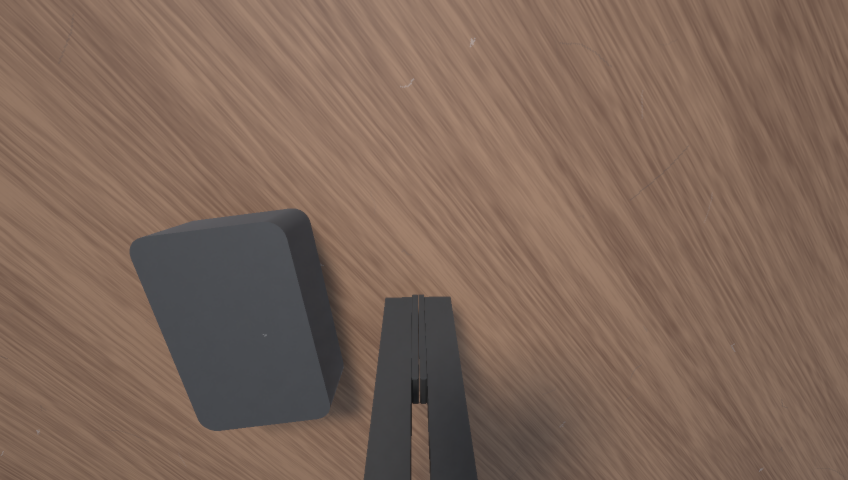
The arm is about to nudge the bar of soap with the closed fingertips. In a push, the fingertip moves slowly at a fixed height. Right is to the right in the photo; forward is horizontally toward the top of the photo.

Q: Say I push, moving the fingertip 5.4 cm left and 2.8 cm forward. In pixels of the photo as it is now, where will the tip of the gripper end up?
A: [269, 237]

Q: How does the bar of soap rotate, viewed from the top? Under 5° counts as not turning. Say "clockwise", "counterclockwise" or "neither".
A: counterclockwise

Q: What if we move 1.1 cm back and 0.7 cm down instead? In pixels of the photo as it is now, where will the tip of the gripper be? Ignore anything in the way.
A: [418, 321]

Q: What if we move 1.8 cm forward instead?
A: [417, 263]
